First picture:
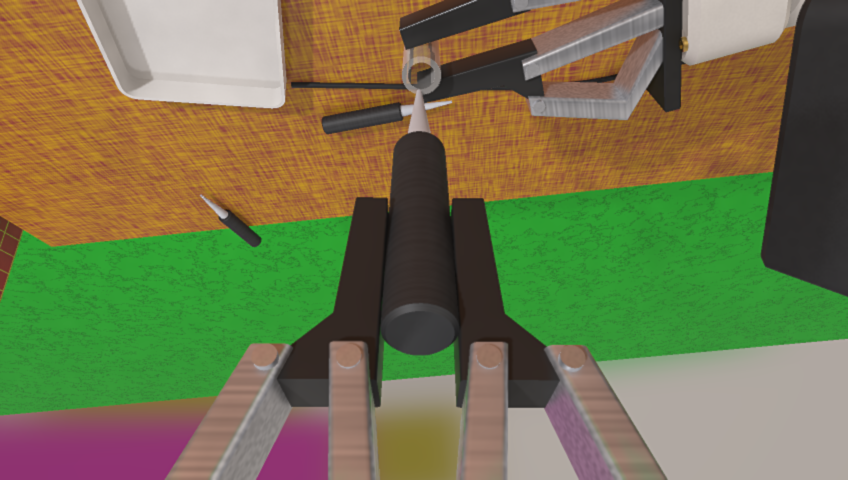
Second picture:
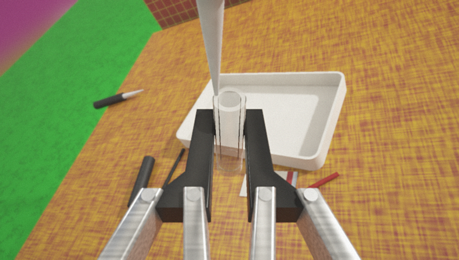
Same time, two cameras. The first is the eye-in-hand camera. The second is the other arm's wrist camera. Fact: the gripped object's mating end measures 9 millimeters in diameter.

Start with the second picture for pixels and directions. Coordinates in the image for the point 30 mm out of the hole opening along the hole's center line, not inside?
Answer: (229, 30)
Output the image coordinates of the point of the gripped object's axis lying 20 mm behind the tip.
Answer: (213, 52)
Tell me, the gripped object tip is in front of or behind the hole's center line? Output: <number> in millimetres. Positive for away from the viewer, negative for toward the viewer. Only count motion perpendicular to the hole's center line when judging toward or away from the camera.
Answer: 3
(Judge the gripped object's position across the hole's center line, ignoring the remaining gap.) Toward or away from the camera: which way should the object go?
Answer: Toward the camera
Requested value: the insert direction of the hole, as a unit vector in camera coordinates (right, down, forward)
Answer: [0.00, 0.63, 0.78]
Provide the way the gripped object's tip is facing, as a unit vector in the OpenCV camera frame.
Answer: [0.01, 0.63, 0.78]
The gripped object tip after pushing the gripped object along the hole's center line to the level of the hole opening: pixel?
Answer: (216, 94)
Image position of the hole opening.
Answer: (229, 99)
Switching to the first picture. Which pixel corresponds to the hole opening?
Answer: (421, 75)
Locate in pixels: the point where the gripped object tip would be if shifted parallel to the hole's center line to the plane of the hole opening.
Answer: (419, 91)
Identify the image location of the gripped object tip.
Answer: (419, 91)
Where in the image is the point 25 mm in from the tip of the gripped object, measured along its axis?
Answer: (419, 125)
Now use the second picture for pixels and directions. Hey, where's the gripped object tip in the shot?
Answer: (216, 94)
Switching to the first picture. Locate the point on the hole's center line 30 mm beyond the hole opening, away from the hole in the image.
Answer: (421, 114)
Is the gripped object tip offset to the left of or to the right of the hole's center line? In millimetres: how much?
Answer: Left, 1 mm
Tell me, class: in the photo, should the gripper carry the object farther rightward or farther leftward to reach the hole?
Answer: It should carry it farther rightward.
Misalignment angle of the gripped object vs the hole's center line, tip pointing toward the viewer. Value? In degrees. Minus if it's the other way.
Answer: 1
